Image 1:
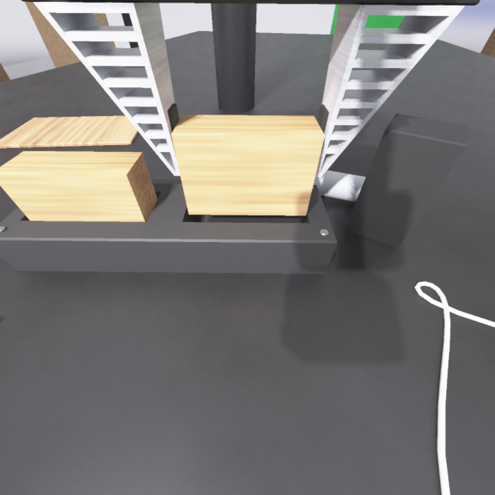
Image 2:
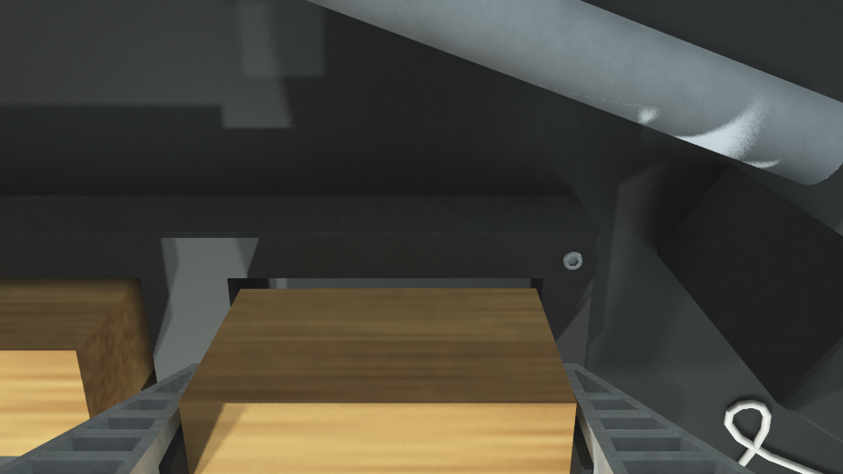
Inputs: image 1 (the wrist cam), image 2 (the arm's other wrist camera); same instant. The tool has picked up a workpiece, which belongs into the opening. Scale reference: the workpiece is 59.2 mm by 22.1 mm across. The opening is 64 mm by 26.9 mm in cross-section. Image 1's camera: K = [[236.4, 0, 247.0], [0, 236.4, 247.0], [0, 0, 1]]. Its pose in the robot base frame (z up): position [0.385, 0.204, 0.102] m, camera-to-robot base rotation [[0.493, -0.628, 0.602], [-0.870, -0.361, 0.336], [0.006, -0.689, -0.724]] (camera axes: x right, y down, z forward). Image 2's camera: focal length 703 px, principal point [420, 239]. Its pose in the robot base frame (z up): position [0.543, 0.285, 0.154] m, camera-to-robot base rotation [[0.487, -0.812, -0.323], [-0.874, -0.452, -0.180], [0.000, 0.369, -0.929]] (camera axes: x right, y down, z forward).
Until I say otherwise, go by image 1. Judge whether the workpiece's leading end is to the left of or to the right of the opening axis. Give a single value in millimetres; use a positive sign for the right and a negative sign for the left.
0.7
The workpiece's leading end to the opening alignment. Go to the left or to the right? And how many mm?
0.7 mm left
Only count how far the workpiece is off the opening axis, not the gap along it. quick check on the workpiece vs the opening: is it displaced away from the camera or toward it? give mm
away from the camera, 1.1 mm
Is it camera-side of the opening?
No.
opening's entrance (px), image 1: [246, 206]
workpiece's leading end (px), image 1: [247, 202]
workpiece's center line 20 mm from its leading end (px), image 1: [247, 167]
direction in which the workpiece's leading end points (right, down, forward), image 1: [-0.01, 0.69, 0.72]
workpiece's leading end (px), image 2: [389, 336]
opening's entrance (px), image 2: [386, 336]
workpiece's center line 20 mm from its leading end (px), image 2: [384, 392]
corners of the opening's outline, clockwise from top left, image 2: [227, 278], [543, 278], [535, 391], [239, 391]
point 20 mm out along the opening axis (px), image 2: [381, 390]
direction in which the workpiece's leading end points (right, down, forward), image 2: [0.00, -0.37, 0.93]
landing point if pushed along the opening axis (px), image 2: [389, 331]
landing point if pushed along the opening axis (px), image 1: [247, 205]
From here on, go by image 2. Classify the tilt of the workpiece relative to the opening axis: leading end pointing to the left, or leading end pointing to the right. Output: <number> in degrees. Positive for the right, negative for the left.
0.0
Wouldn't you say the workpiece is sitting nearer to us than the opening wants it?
Yes
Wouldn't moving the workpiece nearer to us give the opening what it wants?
No
